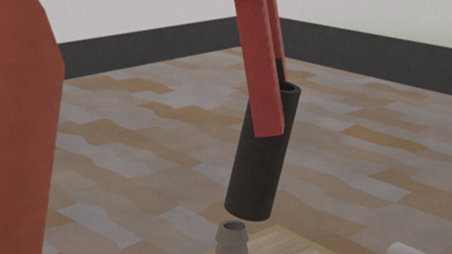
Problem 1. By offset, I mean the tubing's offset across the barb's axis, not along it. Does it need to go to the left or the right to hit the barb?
left
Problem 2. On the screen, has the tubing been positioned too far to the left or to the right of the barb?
It has been positioned too far to the right.
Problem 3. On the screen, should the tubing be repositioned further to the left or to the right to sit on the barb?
It should be repositioned further to the left.
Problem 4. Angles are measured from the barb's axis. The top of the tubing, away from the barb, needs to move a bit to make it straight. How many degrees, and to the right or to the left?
12.0° to the left
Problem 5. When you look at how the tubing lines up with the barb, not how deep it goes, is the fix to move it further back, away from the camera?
No
